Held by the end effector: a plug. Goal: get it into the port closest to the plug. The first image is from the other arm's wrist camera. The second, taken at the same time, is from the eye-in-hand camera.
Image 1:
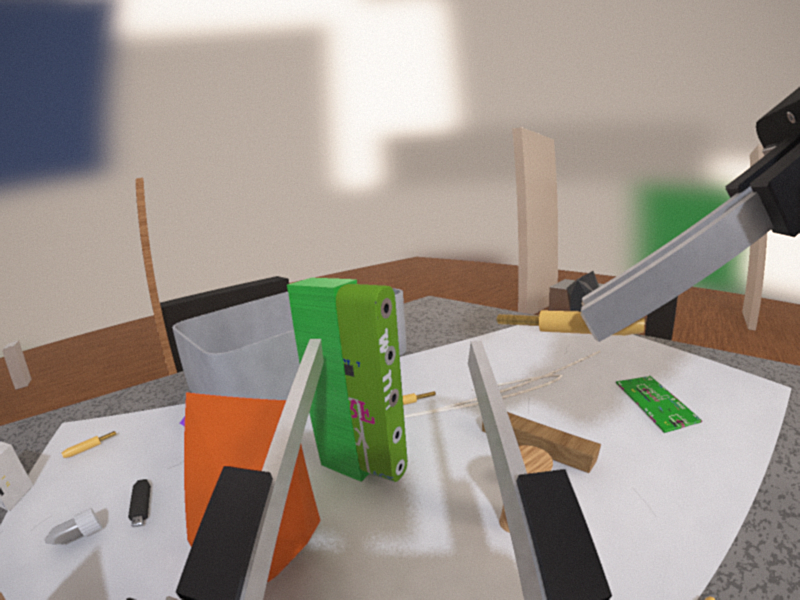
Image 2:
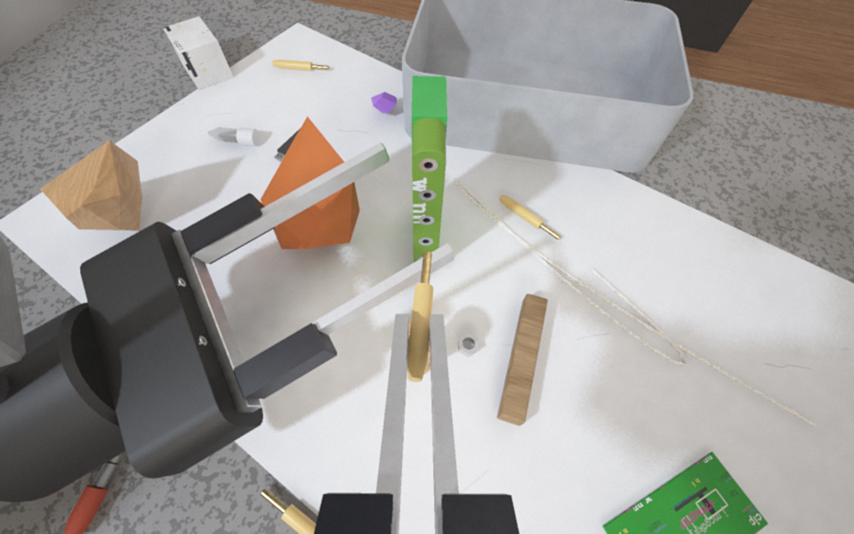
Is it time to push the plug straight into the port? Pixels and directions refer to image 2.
Not yet. Tilt the plug's back end 5 deg to the right and 4 deg further from the camera, pivoting on its tip. Then push it straight in.

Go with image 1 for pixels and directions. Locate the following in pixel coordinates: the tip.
(497, 319)

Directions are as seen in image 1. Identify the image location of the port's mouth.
(386, 308)

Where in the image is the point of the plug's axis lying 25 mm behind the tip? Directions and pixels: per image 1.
(558, 321)

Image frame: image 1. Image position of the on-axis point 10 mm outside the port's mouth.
(405, 310)

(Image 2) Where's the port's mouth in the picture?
(428, 165)

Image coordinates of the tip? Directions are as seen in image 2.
(427, 253)

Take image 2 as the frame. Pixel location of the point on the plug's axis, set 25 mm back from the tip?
(422, 302)

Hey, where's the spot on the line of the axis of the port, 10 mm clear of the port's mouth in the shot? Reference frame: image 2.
(428, 180)

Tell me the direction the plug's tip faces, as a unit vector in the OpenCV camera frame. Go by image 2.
[0.09, -0.83, 0.55]

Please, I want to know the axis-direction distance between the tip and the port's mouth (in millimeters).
52.5

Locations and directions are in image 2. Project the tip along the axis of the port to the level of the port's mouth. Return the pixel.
(427, 165)

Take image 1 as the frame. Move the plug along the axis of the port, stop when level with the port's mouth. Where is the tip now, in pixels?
(386, 308)

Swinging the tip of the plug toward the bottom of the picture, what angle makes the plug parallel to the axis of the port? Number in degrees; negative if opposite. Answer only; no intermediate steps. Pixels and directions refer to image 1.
-2

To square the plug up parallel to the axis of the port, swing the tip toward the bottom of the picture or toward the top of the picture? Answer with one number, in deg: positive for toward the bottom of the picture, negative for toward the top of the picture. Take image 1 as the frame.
-2

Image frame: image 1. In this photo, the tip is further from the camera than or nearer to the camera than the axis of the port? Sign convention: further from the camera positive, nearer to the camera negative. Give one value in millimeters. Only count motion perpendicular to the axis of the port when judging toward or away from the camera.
-0.2

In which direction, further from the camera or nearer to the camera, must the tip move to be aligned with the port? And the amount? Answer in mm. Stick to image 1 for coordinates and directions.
0.2 mm further
